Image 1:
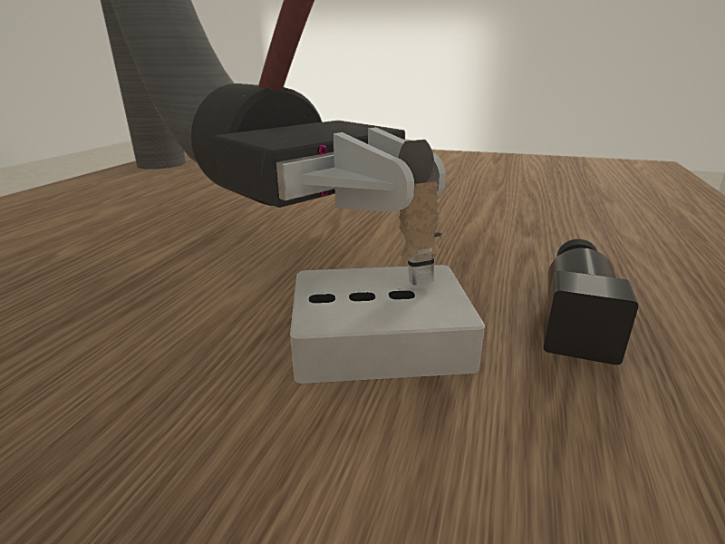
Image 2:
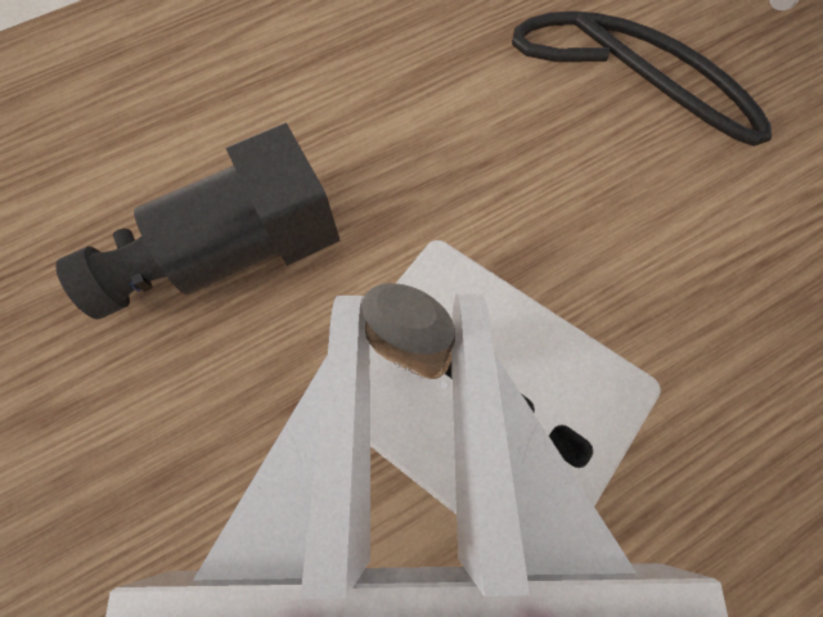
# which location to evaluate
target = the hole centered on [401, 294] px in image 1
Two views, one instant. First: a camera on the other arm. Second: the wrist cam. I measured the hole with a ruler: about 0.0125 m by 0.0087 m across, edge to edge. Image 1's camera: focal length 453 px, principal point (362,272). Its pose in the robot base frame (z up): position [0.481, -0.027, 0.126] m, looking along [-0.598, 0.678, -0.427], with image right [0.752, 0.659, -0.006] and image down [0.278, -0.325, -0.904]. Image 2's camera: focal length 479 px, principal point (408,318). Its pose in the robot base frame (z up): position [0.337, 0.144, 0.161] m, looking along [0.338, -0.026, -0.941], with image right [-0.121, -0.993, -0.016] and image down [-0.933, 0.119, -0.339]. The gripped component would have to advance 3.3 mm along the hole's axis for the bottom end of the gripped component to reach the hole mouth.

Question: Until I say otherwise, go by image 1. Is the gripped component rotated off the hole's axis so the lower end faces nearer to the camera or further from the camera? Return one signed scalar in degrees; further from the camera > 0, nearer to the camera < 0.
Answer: -6
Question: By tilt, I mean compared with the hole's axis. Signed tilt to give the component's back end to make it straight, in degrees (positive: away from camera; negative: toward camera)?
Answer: -6°
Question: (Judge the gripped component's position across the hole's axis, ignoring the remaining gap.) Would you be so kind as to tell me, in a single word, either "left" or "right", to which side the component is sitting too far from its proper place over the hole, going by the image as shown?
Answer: right
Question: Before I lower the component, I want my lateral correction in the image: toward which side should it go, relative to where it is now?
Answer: The left.
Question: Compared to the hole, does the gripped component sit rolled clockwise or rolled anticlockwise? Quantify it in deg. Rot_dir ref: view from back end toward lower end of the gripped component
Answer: anticlockwise, 12°
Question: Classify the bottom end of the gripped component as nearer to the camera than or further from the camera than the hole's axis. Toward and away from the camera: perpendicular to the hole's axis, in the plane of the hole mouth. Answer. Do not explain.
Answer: further
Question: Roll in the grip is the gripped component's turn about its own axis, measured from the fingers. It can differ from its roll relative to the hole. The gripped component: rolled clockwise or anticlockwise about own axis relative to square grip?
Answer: clockwise
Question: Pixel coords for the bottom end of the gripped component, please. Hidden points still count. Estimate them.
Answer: (421,281)
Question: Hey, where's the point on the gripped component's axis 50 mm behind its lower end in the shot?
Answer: (416,177)
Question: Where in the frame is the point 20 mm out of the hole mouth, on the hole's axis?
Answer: (403,256)
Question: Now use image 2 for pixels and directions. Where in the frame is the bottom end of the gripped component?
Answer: (414,360)
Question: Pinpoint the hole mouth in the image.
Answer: (458,366)
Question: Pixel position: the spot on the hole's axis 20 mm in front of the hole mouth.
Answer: (464,346)
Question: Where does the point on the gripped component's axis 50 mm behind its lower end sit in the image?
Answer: (409,327)
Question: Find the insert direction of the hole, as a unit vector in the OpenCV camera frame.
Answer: [0.02, 0.34, 0.94]
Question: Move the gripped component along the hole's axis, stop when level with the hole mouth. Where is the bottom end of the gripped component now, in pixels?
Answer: (414,363)
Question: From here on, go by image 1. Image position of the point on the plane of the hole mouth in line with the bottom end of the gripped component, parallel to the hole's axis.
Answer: (421,287)
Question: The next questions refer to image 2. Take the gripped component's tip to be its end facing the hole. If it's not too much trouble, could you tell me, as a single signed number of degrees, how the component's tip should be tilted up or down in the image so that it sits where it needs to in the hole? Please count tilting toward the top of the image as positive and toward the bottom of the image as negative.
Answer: -8°
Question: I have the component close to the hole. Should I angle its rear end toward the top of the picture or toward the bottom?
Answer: Top
